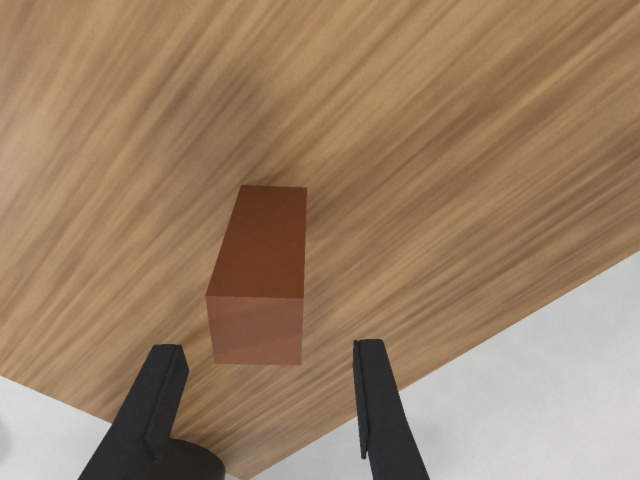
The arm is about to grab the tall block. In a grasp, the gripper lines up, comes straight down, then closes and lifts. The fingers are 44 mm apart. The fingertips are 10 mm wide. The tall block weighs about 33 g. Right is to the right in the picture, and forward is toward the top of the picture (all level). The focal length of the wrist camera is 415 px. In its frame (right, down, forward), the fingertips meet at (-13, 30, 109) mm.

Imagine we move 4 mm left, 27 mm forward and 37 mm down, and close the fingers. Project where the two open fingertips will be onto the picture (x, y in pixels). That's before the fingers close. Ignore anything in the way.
(187, 199) and (334, 195)

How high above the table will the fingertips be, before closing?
27 mm

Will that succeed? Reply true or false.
false
